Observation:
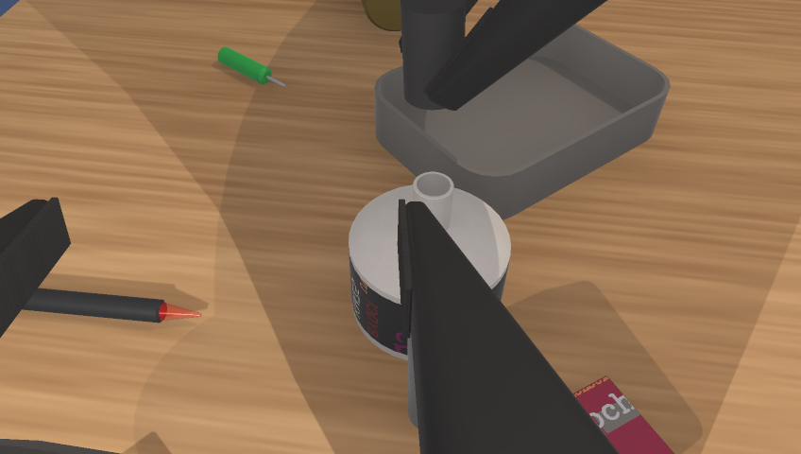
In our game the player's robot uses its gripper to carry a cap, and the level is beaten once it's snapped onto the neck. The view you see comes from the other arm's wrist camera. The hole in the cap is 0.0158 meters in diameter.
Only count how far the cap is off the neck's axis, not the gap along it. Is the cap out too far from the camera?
Yes
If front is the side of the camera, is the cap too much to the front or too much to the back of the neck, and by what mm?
Too much to the back, 2 mm.
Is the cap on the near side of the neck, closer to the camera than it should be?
No
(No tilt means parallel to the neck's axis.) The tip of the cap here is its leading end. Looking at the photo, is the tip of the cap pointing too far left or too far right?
It's pointing too far right.
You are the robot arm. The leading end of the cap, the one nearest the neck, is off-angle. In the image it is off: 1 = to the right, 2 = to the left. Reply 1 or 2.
1
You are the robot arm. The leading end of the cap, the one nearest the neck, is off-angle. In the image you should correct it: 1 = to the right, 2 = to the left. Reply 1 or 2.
2
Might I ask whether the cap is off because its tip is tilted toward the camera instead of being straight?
Yes
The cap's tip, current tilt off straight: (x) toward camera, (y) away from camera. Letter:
x
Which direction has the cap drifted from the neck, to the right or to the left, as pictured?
It has drifted to the left.
